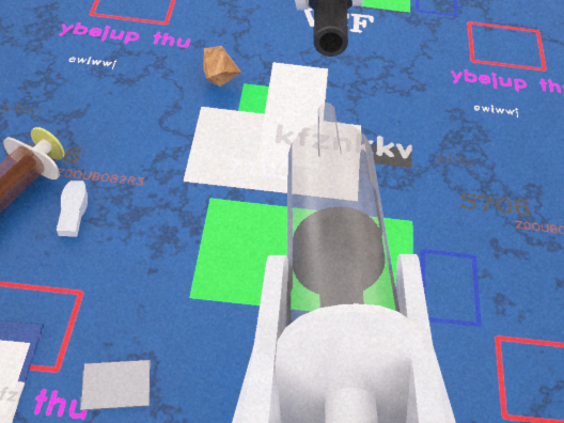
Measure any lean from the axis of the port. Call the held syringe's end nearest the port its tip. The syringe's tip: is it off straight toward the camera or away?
Away, by 12°.
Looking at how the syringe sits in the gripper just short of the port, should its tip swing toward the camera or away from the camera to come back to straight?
Its tip should swing 12° toward the camera.
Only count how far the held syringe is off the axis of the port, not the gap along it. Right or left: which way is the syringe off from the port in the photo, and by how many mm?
Left, 1.1 mm
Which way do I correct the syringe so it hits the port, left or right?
right
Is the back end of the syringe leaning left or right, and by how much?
Right, 2°
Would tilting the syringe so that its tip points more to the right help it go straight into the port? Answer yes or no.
yes
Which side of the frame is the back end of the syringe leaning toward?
Right
